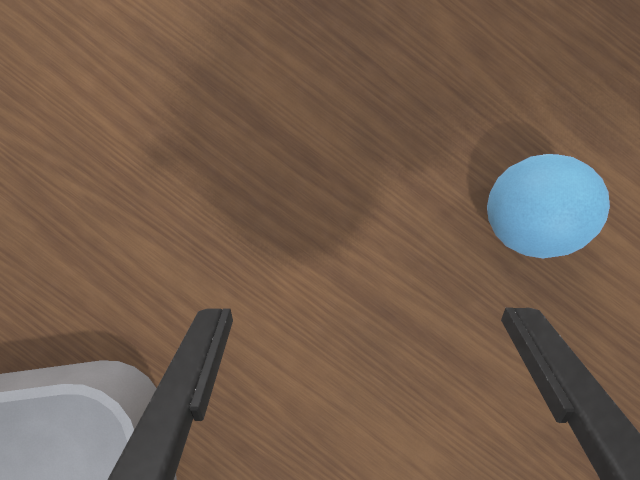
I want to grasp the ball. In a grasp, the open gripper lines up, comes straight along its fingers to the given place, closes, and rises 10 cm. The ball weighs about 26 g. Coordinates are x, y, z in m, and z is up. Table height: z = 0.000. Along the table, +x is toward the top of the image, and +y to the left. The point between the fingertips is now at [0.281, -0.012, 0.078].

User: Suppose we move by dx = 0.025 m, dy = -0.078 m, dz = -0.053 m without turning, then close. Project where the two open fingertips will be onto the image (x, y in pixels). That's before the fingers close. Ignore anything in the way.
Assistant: [448, 223] and [631, 221]

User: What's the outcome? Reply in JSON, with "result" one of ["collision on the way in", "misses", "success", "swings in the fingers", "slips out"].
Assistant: {"result": "success"}

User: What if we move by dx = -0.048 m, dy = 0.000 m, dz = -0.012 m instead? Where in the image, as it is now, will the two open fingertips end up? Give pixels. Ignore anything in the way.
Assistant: [244, 447] and [479, 449]

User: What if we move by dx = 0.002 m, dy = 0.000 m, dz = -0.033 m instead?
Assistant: [256, 285] and [459, 284]

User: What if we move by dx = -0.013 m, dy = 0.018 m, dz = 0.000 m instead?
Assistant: [172, 359] and [437, 359]

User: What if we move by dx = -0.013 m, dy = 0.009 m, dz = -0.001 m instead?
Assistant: [203, 356] and [467, 357]

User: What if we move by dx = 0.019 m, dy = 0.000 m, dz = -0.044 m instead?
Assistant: [261, 238] and [450, 236]

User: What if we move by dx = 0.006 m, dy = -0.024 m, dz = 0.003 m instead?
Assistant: [316, 294] and [600, 293]

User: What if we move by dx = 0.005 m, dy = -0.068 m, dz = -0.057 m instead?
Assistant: [421, 269] and [599, 268]

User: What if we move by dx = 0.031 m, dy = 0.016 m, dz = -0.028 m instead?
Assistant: [206, 208] and [420, 206]
